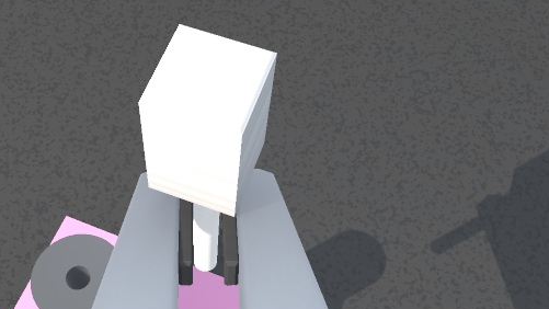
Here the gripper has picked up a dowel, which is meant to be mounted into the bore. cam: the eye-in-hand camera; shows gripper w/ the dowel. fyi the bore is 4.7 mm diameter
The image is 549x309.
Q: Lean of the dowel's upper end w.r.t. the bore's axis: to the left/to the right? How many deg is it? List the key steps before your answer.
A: Lower end at (205, 260)
50 mm back along its center line: (208, 110)
If it were straight, that would be at (195, 115)
The difference has a component of 13.7 px to the right
At about 7.61 px/mm, that's 13.7 / 7.61 = 1.8 mm
Its upper end leans asin(1.8 / 50) = 2° that way, so its lower end points to the left
=> 2° right
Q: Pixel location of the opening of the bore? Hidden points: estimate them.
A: (78, 277)
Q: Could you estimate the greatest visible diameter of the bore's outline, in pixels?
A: 26
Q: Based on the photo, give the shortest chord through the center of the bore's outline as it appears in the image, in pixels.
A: 23
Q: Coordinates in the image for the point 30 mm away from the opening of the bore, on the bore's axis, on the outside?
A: (43, 207)
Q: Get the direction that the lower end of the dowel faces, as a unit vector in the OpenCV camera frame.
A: [0.01, 0.52, 0.85]
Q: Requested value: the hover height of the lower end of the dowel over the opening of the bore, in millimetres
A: 0.2
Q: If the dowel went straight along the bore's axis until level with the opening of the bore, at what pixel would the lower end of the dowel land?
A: (205, 261)
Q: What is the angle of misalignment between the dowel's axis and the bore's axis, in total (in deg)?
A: 2
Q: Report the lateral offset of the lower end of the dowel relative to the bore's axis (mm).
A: 24.1
